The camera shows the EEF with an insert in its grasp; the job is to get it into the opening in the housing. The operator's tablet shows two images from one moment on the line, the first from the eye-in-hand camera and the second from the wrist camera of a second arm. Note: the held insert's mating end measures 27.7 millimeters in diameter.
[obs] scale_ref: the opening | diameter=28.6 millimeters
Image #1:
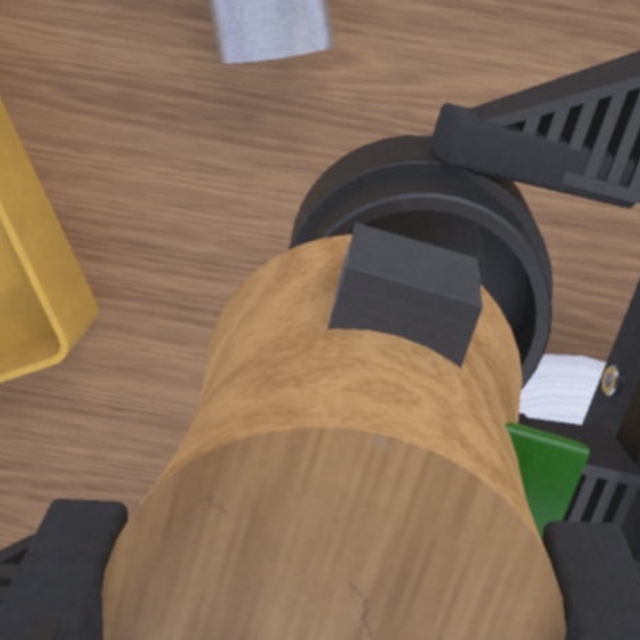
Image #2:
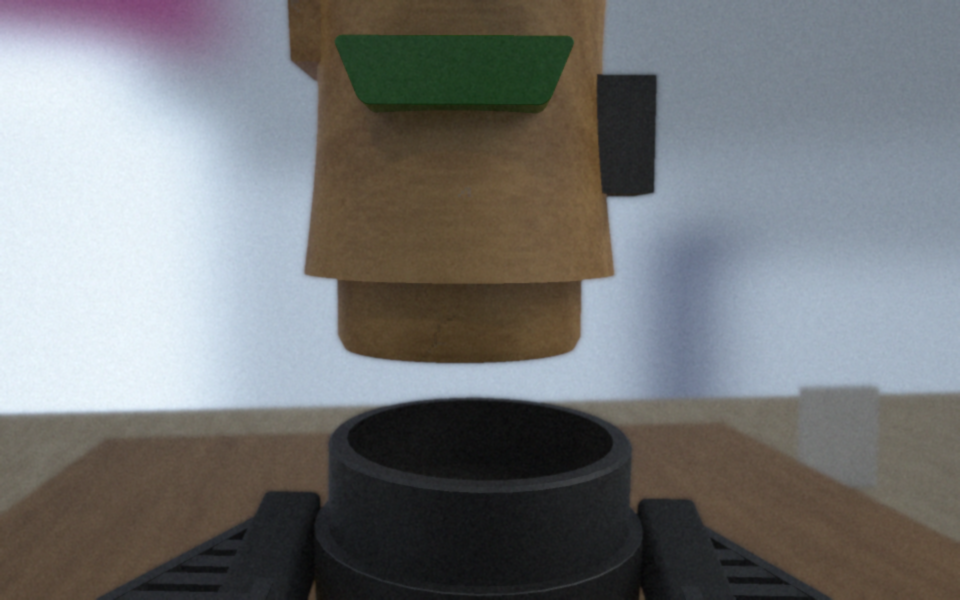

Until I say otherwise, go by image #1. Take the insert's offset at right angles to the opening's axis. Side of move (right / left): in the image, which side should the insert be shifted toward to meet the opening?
Right

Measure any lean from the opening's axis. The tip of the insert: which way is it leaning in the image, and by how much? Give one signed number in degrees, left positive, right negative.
-3°

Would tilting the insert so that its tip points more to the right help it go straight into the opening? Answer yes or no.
no
